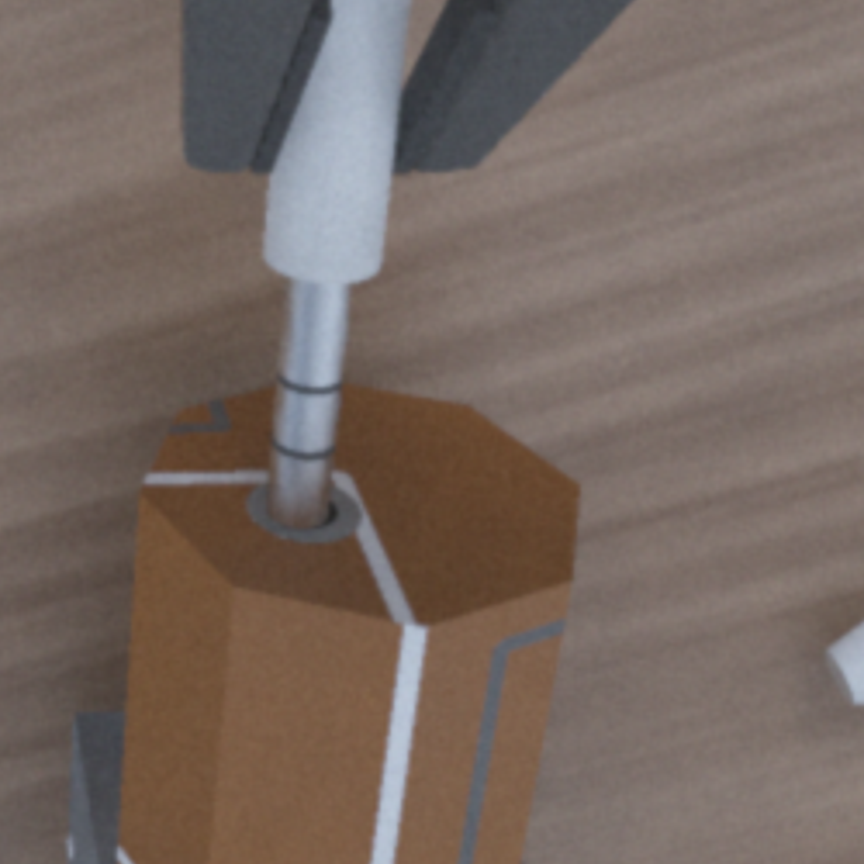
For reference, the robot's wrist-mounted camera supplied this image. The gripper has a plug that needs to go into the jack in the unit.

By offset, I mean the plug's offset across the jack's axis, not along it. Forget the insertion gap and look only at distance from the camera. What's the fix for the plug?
Move it away from the camera.
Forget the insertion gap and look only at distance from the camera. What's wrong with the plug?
Too close to the camera.
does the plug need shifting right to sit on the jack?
yes
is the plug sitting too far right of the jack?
no
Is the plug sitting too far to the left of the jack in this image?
Yes
